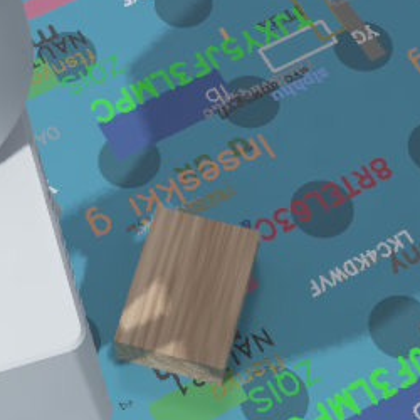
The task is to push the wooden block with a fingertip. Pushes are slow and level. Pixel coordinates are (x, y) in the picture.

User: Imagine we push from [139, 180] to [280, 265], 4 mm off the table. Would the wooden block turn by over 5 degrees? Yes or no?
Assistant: Yes
